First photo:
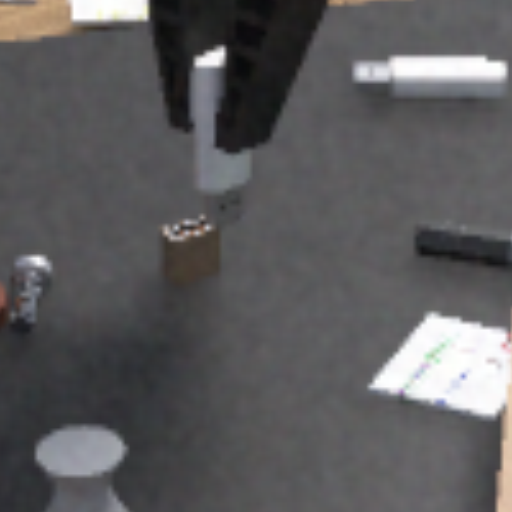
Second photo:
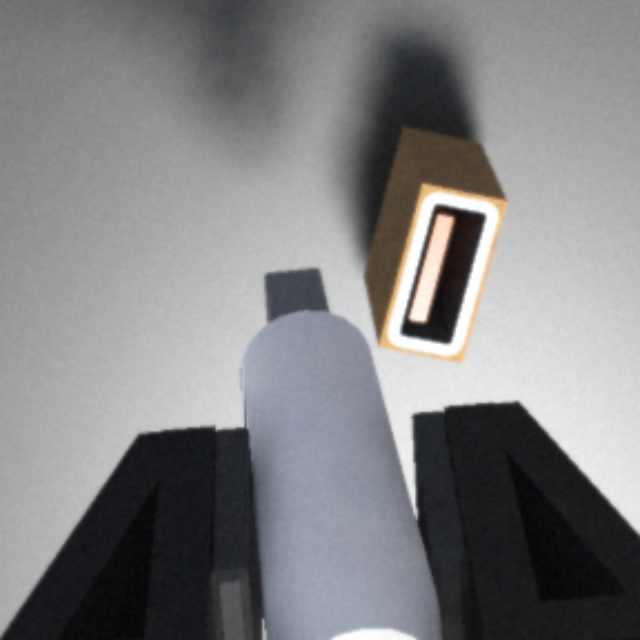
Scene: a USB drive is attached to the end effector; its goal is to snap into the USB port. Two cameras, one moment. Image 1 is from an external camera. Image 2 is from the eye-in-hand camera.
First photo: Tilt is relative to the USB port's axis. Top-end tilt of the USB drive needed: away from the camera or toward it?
The top end needs tilting 2° toward the camera.
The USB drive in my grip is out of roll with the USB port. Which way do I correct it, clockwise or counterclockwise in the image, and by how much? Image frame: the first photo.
Clockwise, by 18°.
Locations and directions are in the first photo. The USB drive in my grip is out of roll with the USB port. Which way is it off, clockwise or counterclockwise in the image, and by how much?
Counterclockwise, by 18°.
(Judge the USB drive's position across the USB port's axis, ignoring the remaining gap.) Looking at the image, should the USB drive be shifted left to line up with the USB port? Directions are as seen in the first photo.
Yes
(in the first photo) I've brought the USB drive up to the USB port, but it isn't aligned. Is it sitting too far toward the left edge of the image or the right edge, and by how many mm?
The right edge, 9.7 mm
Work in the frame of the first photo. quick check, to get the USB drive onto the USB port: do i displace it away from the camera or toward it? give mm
away from the camera, 8.3 mm
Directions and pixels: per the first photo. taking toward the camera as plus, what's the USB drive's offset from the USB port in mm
+8.3 mm
